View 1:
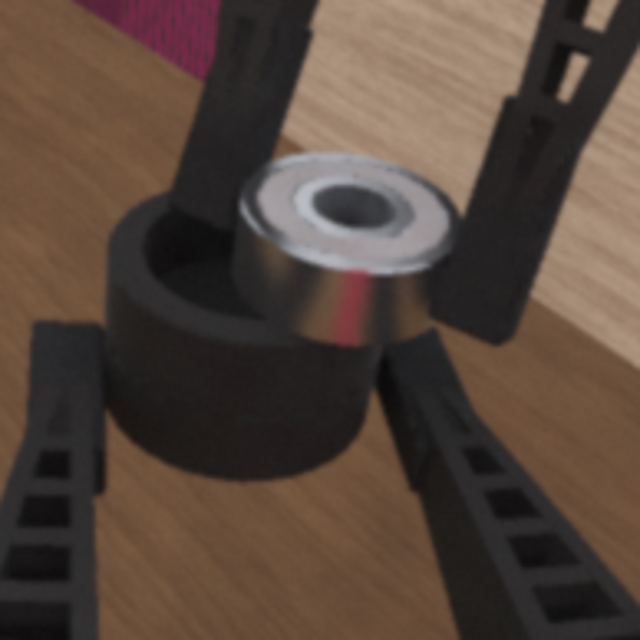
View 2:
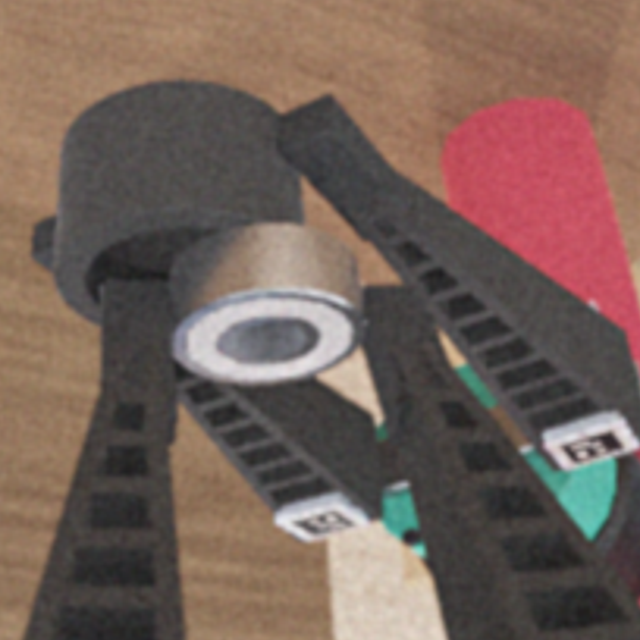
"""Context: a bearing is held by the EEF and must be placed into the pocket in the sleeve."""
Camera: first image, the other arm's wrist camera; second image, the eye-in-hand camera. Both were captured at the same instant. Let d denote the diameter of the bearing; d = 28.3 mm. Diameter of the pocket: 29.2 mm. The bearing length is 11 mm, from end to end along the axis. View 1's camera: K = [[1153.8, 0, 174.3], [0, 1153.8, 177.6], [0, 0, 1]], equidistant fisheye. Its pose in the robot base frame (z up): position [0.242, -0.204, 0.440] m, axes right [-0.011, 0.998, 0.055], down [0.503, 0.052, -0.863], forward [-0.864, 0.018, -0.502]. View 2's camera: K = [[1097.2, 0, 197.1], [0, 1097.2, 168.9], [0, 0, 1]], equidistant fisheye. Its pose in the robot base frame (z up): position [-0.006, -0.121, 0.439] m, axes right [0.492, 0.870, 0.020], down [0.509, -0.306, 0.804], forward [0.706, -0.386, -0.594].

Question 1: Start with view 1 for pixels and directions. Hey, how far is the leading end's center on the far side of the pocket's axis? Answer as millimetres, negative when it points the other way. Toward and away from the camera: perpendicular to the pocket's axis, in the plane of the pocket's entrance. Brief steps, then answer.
View 1: leading end at [340, 277], pocket at [253, 253]
View 2: leading end at [264, 277], pocket at [182, 282]
Let g be the gap along the axis, d the offset away from view 1's camera, and s the offset to the right in view 1
s ≈ 11.8 mm
In view 1 it looks -1.8 mm out along the axis: 0.84 g + 0.55 d - 0.03 s = -1.8
In view 2 it looks -0.3 mm out along the axis: 0.86 g - 0.49 d - 0.18 s = -0.3
Solving: g = 0.3 mm, d = -3.1 mm
Answer: -3.1
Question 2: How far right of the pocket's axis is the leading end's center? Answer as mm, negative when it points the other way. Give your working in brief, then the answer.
Leading end at [340, 277], pocket at [253, 253]
Gap along the axis ≈ 0.3 mm
Pushed straight in, it lands at [340, 279]
Its miss has a component of 90.4 px right
Scale that way ≈ 7.68 px/mm
Offset = 90.4 / 7.68 = 11.8 mm
Answer: 11.8
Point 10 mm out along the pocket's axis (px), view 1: [261, 187]
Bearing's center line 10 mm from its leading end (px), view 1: [352, 211]
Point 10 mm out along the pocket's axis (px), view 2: [184, 341]
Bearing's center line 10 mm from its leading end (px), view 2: [268, 337]
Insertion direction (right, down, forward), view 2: [-0.03, -0.80, 0.60]
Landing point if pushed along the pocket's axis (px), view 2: [264, 276]
